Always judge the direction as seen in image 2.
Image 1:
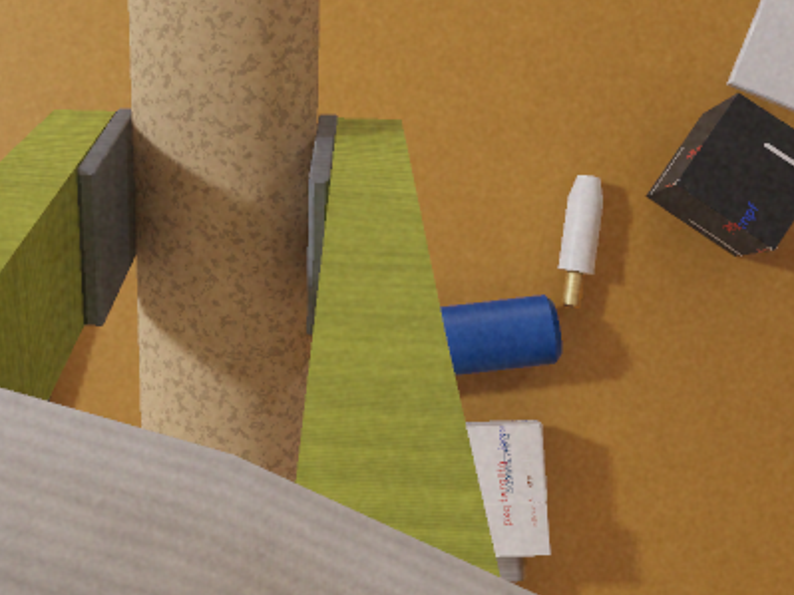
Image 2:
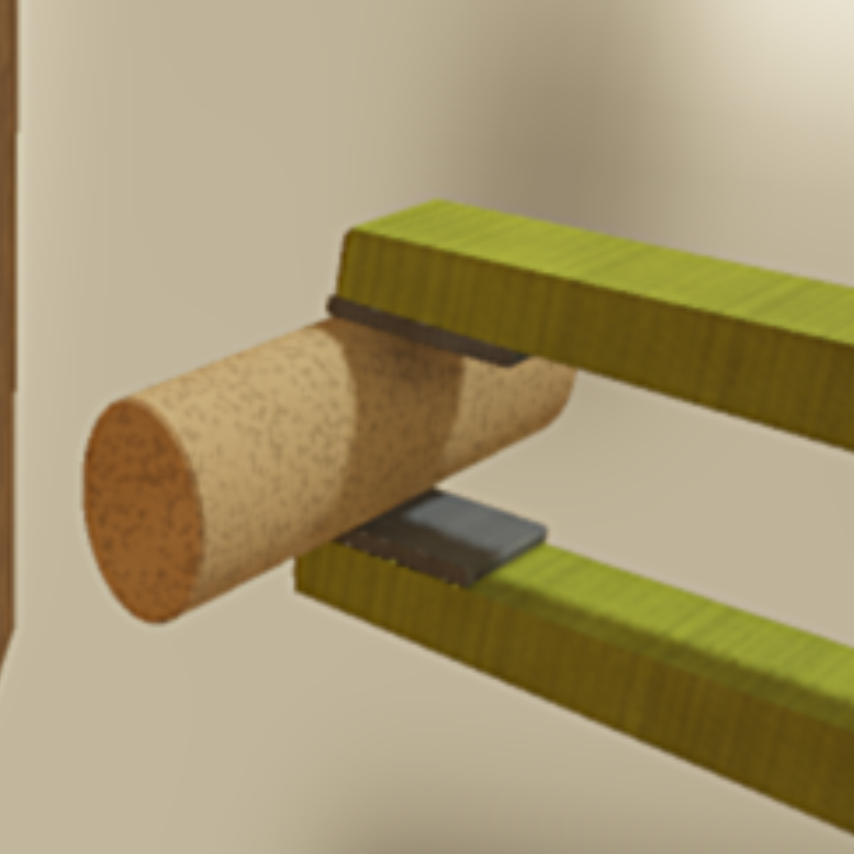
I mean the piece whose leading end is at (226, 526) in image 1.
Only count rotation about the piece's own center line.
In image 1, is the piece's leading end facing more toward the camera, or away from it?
Away
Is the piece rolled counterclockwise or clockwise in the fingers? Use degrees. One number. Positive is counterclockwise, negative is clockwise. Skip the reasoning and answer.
14
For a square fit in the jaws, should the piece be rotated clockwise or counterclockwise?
Clockwise
